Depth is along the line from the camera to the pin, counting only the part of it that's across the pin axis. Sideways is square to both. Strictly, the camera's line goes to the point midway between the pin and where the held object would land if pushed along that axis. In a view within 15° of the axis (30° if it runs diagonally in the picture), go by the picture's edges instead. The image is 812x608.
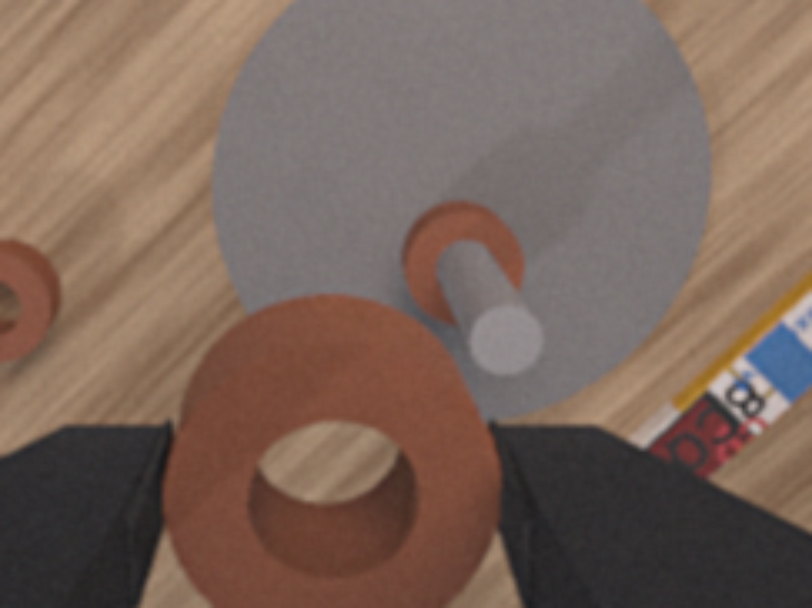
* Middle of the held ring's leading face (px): (326, 434)
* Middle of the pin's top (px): (506, 340)
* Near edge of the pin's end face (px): (494, 308)
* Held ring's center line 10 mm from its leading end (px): (332, 488)
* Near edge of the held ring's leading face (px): (272, 303)
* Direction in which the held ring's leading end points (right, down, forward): [-0.06, -0.24, 0.97]
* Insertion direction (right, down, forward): [-0.03, -0.23, 0.97]
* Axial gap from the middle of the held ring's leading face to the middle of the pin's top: 87 mm
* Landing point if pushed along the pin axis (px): (315, 219)

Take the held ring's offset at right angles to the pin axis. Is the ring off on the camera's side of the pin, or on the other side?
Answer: the camera's side

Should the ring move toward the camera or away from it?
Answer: away
